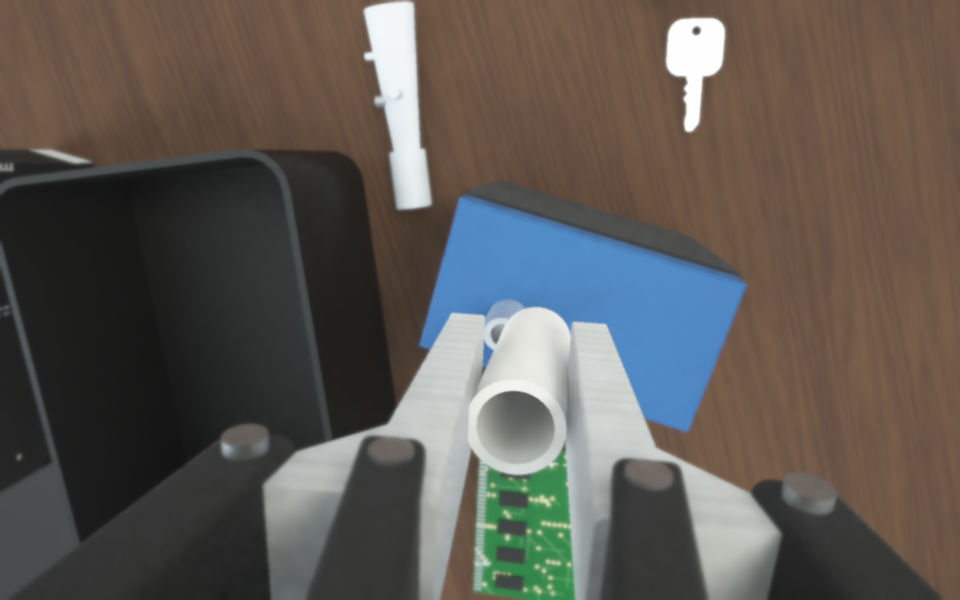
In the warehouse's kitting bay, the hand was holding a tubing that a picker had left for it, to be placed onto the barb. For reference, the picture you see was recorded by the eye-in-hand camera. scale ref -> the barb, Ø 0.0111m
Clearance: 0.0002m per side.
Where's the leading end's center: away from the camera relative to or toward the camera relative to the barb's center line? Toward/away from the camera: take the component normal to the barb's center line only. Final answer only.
toward
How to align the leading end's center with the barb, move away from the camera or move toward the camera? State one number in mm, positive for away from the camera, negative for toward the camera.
6.9
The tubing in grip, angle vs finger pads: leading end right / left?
right
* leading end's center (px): (536, 340)
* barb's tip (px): (501, 334)
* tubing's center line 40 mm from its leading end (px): (519, 411)
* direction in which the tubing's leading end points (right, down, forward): [0.15, -0.21, 0.97]
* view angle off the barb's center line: 17 deg
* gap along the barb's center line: 18.3 mm
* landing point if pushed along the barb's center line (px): (541, 319)
